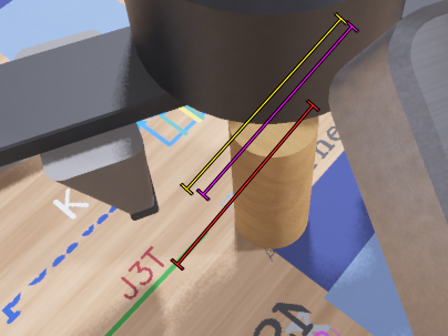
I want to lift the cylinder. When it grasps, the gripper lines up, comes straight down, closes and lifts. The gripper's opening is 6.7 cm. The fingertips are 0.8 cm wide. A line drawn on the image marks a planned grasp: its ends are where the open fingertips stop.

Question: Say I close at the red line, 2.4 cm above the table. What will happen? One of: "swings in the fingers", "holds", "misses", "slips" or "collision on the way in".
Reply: holds
